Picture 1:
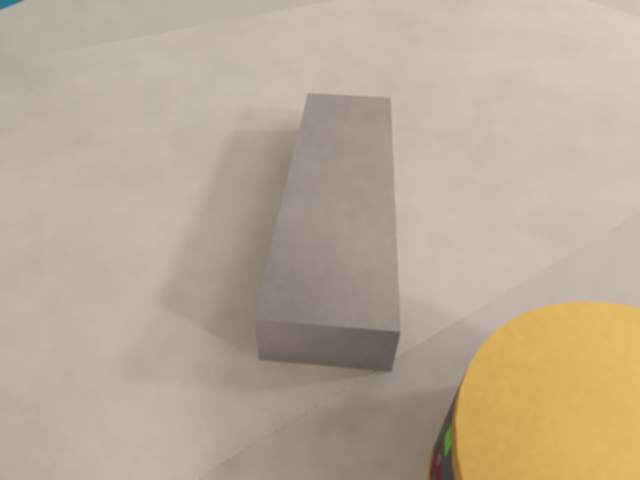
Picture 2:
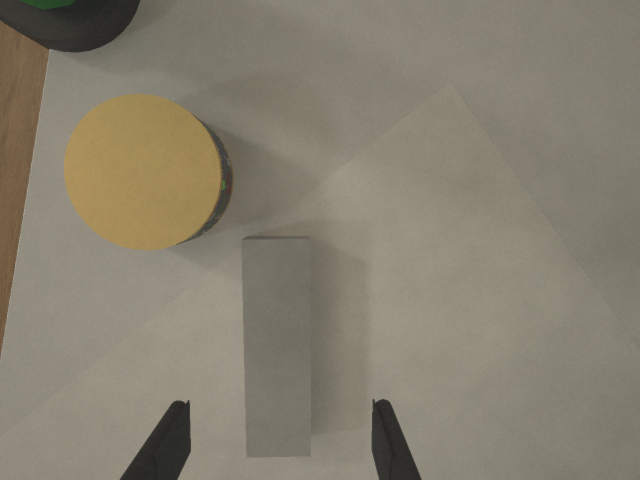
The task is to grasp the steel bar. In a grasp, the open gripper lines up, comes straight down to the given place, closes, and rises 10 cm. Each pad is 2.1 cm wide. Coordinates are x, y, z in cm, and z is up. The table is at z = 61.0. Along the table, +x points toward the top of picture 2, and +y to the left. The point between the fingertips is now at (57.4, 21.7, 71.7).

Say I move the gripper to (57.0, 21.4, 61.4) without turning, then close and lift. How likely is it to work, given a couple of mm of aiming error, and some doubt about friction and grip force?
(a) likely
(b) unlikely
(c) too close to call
c
